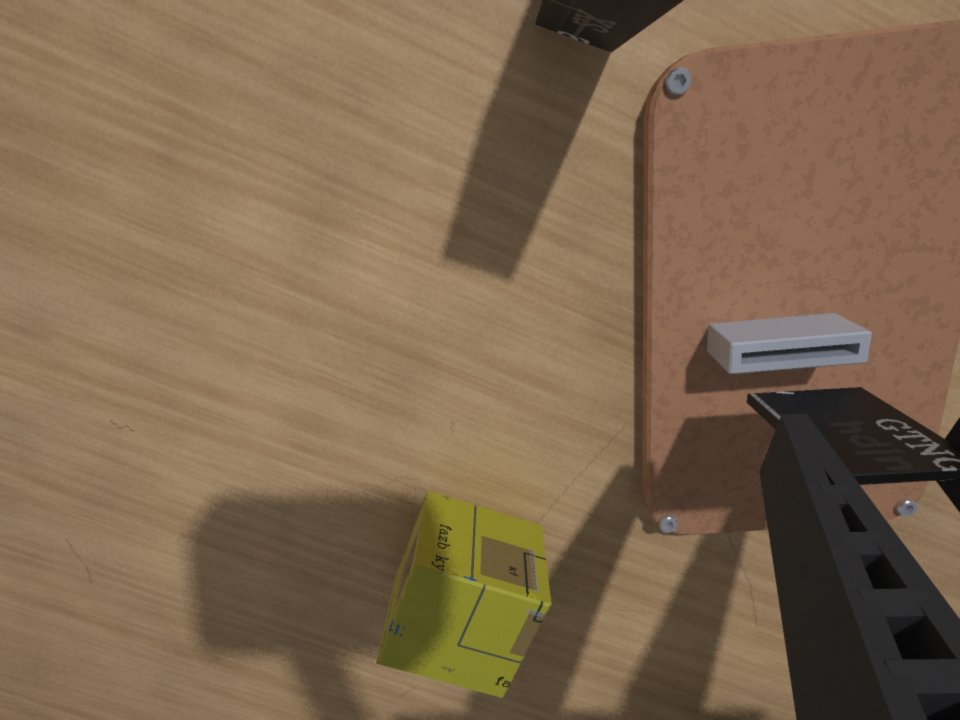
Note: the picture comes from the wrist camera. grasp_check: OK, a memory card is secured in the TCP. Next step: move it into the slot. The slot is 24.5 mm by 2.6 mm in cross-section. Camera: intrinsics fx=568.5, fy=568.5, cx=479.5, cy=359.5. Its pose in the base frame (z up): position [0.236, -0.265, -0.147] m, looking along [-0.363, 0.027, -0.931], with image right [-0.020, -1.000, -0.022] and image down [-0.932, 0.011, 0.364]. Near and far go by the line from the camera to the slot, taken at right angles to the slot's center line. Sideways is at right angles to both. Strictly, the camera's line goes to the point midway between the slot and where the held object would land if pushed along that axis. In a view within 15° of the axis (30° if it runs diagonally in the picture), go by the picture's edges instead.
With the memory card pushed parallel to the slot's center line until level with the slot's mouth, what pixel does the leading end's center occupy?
[794, 387]
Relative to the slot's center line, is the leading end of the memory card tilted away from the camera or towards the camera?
Towards
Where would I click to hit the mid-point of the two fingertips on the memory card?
[871, 441]
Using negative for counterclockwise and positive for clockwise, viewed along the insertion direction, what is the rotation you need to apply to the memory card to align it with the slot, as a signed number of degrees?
-3°
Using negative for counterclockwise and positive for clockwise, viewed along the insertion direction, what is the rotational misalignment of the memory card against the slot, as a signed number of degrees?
+3°
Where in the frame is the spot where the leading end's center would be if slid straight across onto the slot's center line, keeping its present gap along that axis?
[809, 360]
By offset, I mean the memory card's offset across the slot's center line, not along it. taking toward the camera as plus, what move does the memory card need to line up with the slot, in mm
+4.8 mm
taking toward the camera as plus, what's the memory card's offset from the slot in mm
-4.8 mm
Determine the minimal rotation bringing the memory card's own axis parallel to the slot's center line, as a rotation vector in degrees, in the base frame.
[-2, 0, 0]
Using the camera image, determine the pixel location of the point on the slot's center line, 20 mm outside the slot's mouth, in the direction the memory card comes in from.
[855, 392]
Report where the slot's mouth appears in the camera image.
[799, 353]
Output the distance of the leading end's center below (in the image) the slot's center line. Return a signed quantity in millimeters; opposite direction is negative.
6.2
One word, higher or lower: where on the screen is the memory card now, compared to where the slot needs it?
lower
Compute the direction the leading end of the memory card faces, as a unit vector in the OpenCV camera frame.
[-0.02, -0.36, 0.93]
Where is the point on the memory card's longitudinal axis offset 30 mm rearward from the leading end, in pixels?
[904, 470]
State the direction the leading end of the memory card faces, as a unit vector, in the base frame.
[-0.01, 0.04, -1.00]
